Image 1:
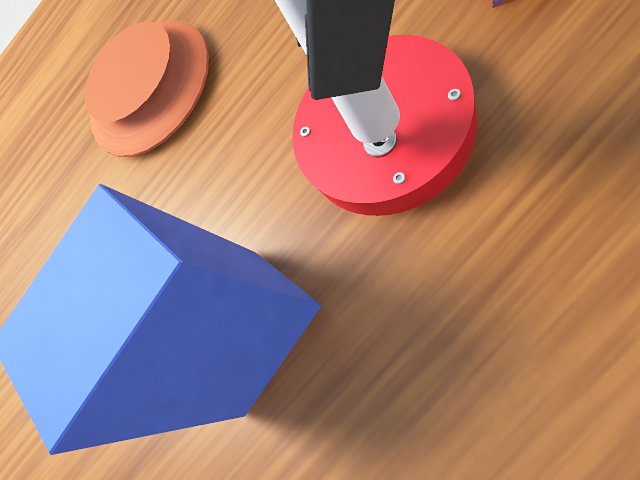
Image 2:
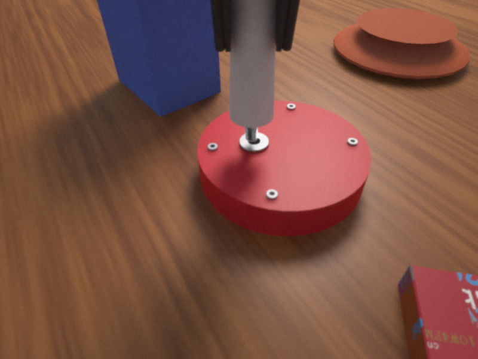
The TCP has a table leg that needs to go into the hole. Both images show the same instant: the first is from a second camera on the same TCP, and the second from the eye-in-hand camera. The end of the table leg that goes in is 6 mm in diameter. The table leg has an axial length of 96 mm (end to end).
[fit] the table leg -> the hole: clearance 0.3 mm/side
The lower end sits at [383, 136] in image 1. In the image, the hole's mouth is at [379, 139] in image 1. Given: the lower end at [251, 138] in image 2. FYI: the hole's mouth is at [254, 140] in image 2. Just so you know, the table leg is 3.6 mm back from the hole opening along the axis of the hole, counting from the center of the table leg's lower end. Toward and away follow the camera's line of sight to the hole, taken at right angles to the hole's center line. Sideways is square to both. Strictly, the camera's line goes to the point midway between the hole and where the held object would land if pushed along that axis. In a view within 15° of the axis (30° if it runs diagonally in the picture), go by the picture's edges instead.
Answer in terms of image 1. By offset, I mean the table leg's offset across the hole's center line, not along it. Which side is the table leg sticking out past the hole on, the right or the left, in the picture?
right
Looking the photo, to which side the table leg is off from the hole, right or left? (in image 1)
Right
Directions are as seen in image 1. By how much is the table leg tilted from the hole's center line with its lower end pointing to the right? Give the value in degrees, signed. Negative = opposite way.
0.0
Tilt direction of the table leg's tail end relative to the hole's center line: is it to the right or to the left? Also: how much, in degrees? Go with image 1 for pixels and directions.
0.0°
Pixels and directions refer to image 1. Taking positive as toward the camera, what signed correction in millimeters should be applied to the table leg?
-2.0 mm
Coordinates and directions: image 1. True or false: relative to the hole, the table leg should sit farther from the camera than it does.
True
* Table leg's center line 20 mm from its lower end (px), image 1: [369, 111]
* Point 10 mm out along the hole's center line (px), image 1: [372, 128]
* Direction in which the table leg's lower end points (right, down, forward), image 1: [0.40, 0.27, 0.88]
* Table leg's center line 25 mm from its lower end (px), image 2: [251, 92]
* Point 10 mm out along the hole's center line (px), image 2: [254, 124]
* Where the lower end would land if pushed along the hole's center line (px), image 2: [251, 144]
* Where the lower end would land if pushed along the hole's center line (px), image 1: [385, 140]
